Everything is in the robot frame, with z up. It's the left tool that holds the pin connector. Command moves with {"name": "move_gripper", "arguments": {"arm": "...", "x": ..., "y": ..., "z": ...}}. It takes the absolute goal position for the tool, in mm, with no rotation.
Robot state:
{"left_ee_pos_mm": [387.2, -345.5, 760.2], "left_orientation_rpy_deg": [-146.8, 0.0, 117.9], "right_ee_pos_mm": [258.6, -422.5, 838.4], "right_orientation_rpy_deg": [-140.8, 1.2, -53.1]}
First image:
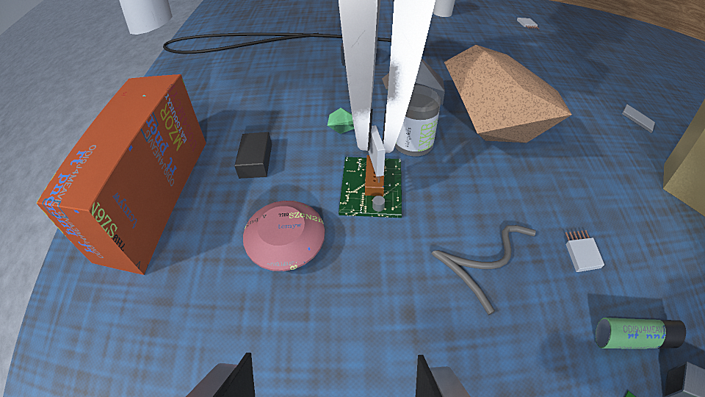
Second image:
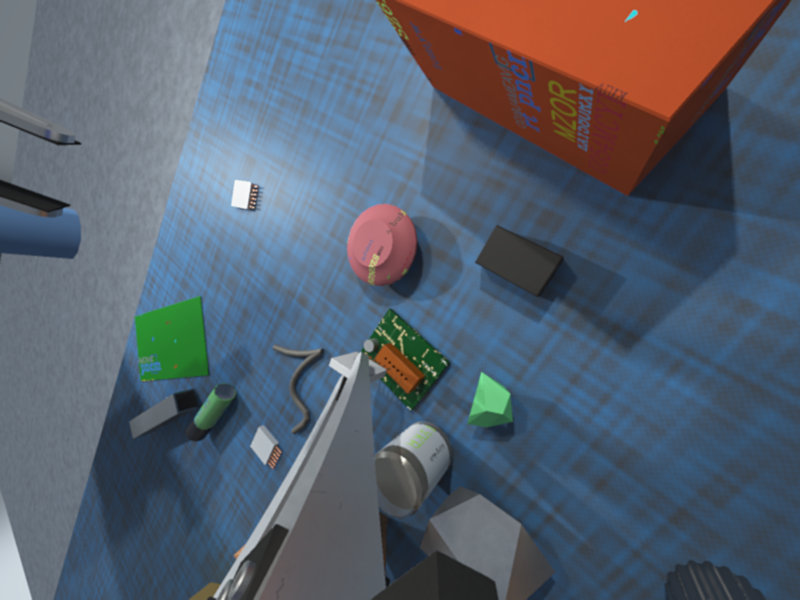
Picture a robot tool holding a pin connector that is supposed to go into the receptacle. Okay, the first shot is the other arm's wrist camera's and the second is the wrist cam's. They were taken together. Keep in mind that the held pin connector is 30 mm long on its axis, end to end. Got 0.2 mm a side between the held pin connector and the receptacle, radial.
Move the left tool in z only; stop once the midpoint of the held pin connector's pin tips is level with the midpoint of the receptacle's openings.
{"name": "move_gripper", "arguments": {"arm": "left", "x": 387.2, "y": -345.5, "z": 752.0}}
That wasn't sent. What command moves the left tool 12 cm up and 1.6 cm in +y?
{"name": "move_gripper", "arguments": {"arm": "left", "x": 387.2, "y": -329.5, "z": 880.2}}
